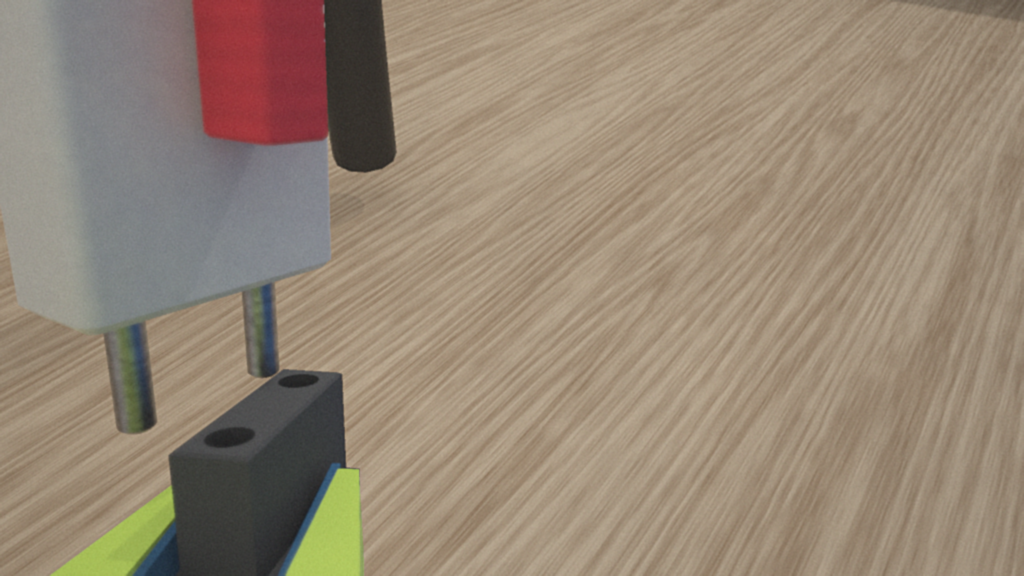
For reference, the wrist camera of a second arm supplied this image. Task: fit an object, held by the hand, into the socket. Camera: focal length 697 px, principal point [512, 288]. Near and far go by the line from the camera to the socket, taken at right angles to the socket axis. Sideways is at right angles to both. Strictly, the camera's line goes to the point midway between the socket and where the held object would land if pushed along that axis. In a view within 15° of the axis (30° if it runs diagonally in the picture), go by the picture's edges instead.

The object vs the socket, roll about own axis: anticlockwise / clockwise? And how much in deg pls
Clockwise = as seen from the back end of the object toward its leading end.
23 deg clockwise

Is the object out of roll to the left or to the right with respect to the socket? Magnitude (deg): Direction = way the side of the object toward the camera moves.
23 deg left

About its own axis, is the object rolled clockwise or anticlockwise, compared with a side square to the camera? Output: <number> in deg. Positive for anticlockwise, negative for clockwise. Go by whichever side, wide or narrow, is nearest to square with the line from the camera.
35

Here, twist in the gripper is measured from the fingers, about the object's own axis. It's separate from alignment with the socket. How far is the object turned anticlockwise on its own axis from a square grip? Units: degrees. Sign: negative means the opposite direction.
1
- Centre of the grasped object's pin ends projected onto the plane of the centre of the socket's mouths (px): [206, 403]
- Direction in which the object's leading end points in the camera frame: [-0.05, 0.95, 0.31]
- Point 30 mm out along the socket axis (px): [251, 175]
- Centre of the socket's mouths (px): [267, 406]
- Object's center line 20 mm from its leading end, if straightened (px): [192, 248]
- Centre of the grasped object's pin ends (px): [206, 398]

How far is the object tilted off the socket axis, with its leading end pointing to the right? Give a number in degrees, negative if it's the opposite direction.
0

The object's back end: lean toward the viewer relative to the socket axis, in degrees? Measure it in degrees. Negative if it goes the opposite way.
6

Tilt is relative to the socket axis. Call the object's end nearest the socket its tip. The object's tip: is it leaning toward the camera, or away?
away
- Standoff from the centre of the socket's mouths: 0.8 mm
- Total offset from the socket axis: 8.2 mm
